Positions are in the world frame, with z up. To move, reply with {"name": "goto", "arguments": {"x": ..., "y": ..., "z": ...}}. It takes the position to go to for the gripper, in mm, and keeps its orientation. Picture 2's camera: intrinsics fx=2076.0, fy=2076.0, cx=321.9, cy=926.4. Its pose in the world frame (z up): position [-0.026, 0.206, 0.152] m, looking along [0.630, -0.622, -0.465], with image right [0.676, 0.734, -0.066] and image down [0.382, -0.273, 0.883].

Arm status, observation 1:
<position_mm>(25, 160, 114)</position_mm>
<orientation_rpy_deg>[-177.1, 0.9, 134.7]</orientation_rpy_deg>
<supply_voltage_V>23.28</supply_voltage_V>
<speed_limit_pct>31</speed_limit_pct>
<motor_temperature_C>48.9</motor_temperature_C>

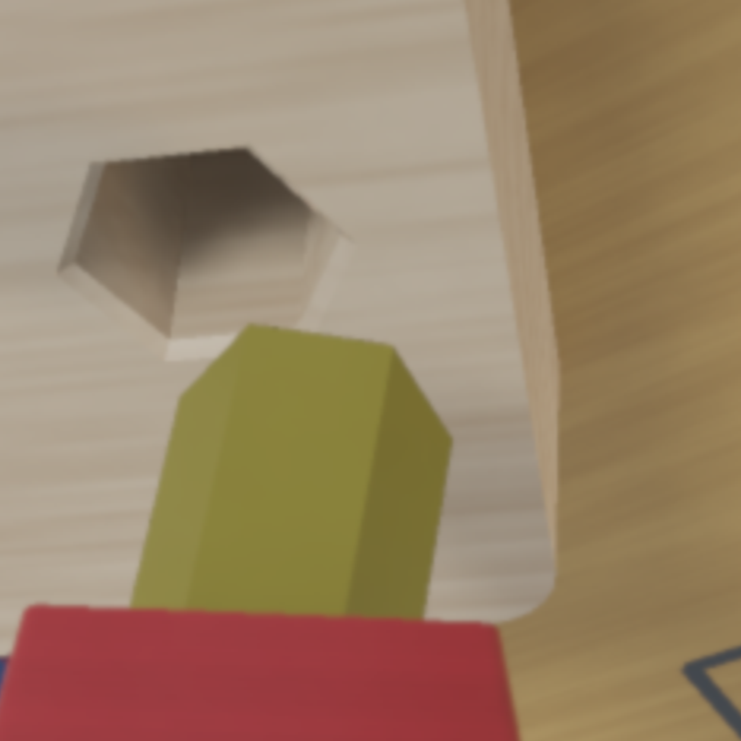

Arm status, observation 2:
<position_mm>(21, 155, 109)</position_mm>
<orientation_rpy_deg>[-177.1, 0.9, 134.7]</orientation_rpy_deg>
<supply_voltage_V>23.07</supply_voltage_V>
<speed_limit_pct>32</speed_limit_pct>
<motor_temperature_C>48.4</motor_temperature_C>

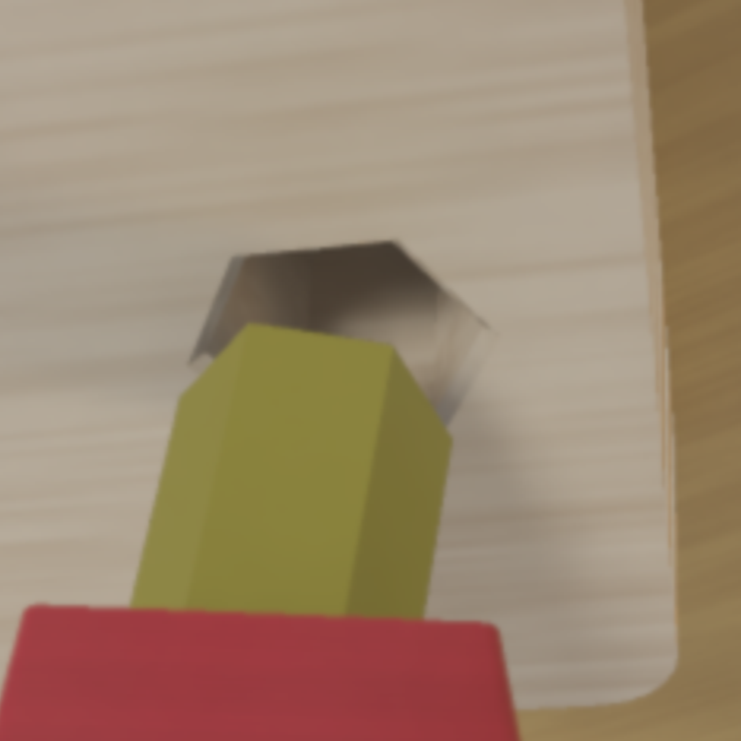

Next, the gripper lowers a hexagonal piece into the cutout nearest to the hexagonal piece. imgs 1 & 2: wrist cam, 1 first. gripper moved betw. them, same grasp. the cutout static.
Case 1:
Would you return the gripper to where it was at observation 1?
{"name": "goto", "arguments": {"x": 25, "y": 160, "z": 114}}
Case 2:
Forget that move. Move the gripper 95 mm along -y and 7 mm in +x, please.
{"name": "goto", "arguments": {"x": 28, "y": 60, "z": 109}}
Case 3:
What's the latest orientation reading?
[-177.1, 0.9, 134.7]
